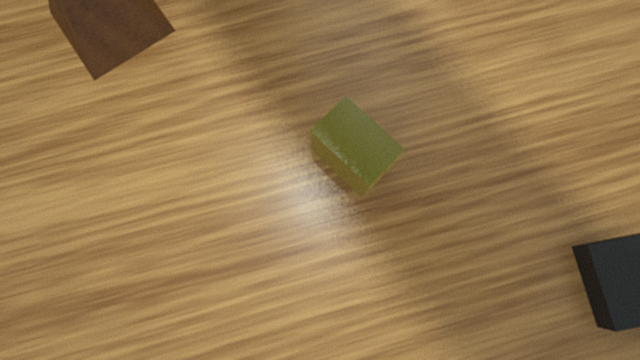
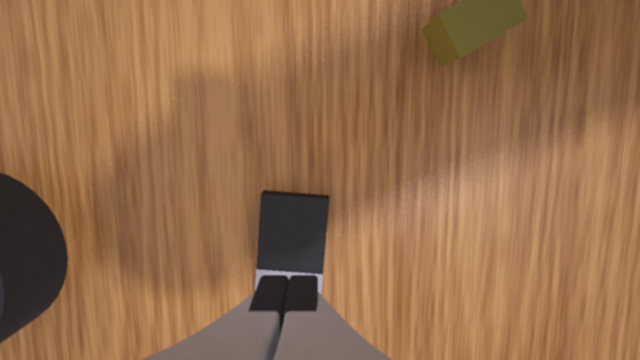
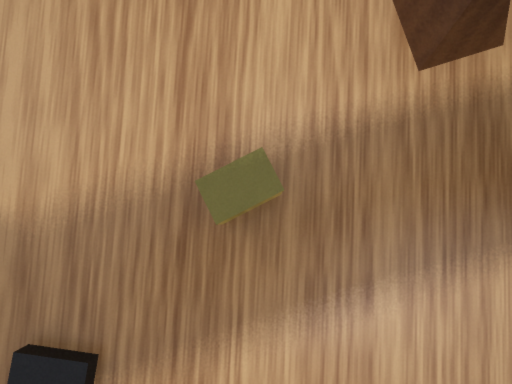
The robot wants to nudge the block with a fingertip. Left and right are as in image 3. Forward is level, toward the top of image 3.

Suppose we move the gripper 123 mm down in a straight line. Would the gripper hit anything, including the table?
Yes
